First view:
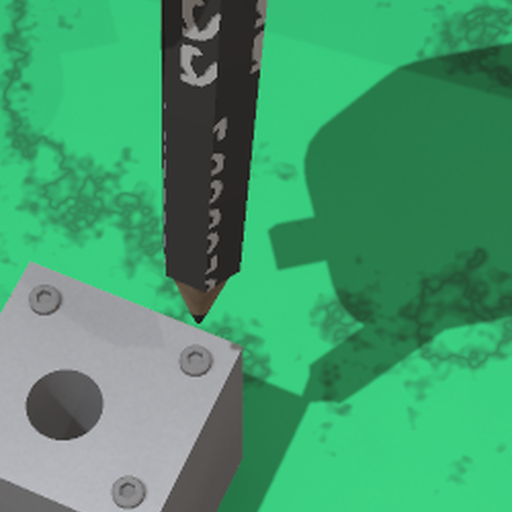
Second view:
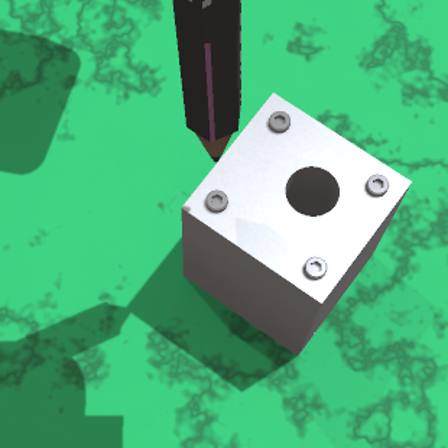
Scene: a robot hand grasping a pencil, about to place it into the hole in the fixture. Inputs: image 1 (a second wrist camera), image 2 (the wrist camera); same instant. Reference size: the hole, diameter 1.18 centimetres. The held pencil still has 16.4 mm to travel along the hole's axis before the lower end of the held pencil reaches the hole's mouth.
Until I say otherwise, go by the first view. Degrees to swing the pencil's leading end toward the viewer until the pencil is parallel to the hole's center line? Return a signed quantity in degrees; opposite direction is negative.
1
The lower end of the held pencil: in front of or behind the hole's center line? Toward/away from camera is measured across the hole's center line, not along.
Behind
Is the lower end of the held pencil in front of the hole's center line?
No
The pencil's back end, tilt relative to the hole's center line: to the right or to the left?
Right
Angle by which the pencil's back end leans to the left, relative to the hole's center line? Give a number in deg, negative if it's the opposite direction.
-3
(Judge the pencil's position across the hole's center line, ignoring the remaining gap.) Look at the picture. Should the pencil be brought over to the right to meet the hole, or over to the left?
left
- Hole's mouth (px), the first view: [64, 404]
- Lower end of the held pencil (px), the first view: [198, 320]
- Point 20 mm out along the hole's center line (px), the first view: [45, 341]
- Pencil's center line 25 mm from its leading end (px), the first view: [203, 219]
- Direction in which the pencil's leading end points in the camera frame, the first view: [-0.03, 0.30, 0.95]
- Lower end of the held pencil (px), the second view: [216, 159]
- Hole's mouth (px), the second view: [312, 191]
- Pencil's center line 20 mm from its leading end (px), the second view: [213, 106]
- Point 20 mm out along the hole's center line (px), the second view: [325, 147]
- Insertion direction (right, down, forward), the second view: [0.02, 0.25, 0.97]
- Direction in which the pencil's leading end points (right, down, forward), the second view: [0.07, 0.26, 0.96]
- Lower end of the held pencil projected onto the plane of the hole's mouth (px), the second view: [214, 194]
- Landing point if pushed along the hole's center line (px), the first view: [201, 373]
